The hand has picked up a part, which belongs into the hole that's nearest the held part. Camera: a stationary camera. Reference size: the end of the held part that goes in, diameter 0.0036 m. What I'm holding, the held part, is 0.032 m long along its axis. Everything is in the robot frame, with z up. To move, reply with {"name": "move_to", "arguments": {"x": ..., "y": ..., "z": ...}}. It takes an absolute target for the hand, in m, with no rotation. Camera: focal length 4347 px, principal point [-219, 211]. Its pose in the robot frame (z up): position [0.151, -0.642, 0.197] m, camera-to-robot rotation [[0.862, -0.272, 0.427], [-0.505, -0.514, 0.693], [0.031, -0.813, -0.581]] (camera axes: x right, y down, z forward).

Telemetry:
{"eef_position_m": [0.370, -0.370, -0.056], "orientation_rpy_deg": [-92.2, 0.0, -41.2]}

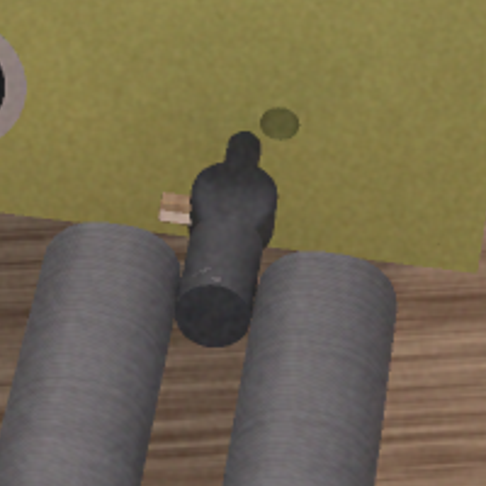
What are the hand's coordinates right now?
[0.370, -0.370, -0.056]
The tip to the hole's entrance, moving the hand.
{"name": "move_to", "arguments": {"x": 0.373, "y": -0.372, "z": -0.053}}
